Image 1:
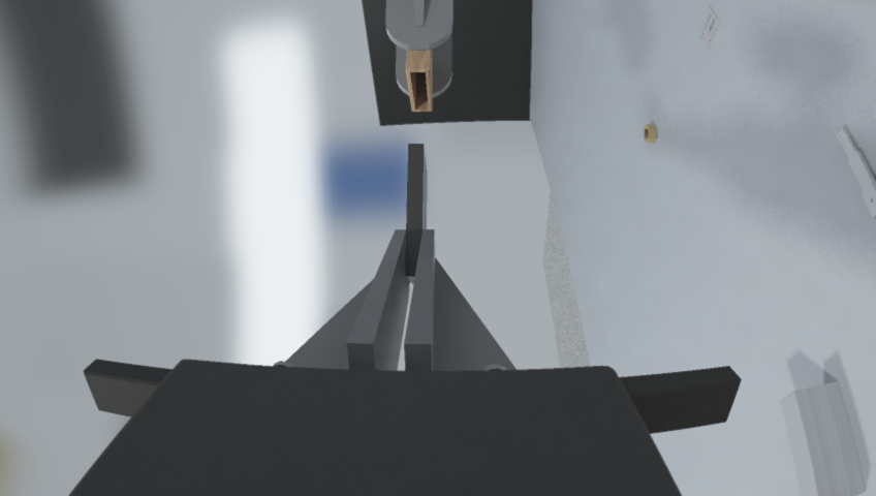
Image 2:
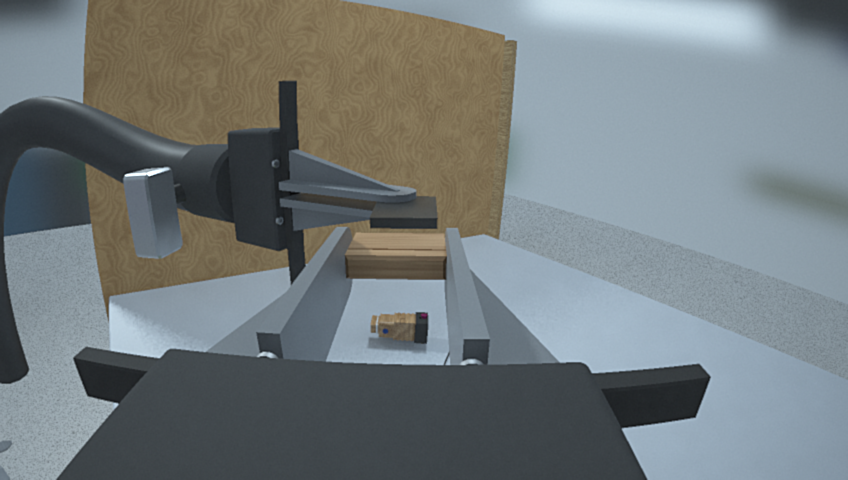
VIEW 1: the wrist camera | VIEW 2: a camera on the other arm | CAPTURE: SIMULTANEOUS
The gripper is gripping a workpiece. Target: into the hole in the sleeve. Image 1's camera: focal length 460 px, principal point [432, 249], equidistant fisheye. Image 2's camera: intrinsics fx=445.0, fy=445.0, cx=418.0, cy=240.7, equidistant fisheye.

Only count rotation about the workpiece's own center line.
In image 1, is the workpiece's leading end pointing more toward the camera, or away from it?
Away

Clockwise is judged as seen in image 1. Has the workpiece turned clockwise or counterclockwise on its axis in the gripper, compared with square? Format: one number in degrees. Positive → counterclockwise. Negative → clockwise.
0
